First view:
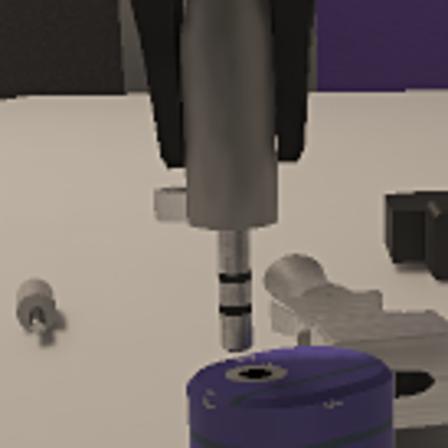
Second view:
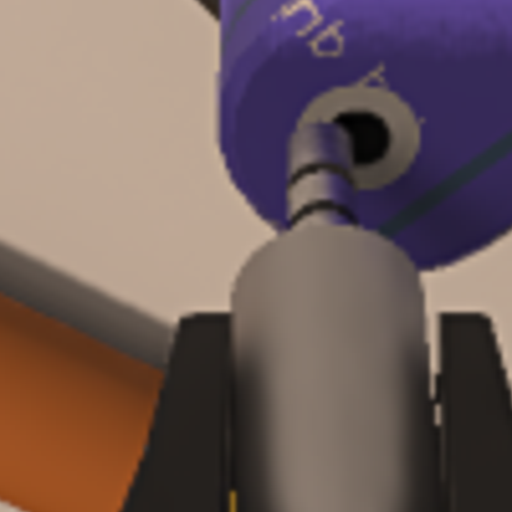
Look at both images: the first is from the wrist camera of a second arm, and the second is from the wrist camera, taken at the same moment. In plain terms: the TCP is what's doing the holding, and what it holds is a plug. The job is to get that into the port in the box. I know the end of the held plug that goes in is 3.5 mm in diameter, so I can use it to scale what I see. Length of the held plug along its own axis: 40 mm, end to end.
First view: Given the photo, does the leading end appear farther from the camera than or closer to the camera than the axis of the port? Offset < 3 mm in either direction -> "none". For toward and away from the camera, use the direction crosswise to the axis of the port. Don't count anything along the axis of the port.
none

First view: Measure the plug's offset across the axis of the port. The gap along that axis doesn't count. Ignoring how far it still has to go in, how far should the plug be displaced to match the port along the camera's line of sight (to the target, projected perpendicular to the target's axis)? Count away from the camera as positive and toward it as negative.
-1 mm

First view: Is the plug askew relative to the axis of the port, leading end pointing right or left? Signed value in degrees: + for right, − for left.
-1

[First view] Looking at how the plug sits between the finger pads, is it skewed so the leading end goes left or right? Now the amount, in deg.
2 degrees left

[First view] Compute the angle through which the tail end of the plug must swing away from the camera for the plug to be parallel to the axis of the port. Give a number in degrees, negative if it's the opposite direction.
+2
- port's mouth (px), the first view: (256, 374)
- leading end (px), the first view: (237, 349)
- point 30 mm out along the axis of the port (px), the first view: (243, 88)
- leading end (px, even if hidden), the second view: (319, 143)
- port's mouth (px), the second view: (357, 138)
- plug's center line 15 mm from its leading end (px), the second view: (328, 315)
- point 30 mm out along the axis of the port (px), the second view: (371, 485)
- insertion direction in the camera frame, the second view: [-0.03, -0.60, 0.80]
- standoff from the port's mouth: 2 mm
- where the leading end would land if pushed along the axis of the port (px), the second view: (318, 119)
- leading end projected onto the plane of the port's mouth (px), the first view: (238, 371)

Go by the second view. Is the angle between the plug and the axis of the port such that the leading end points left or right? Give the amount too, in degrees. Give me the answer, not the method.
1 degree left

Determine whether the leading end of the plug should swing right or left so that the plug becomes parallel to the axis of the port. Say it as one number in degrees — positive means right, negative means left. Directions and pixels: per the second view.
+1

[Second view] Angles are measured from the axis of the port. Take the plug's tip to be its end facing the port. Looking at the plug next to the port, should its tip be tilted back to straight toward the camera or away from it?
Its tip should be tilted back away from the camera.

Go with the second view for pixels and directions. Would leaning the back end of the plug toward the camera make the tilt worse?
No
